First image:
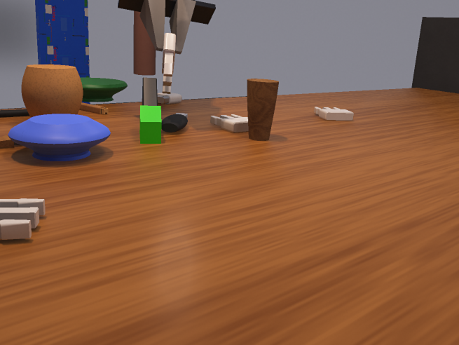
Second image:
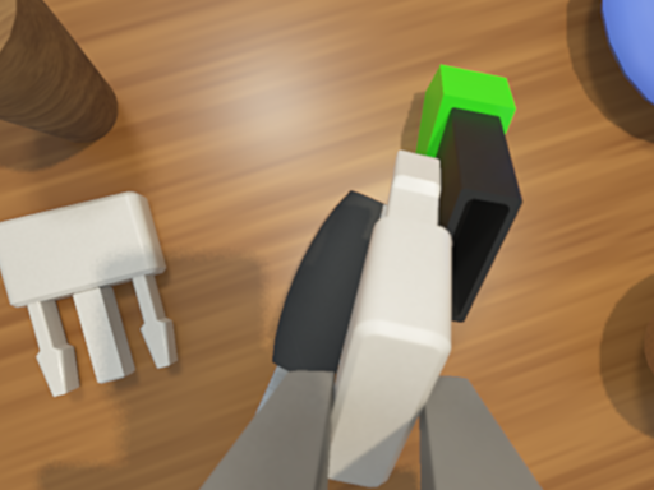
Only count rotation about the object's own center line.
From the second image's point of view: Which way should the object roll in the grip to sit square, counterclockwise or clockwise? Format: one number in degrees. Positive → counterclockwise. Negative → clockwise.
10
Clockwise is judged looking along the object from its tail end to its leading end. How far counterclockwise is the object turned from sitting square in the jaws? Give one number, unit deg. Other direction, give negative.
-10
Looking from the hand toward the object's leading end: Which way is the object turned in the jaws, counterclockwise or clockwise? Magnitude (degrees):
10° clockwise
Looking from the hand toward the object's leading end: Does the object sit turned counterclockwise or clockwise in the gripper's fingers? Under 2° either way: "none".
clockwise
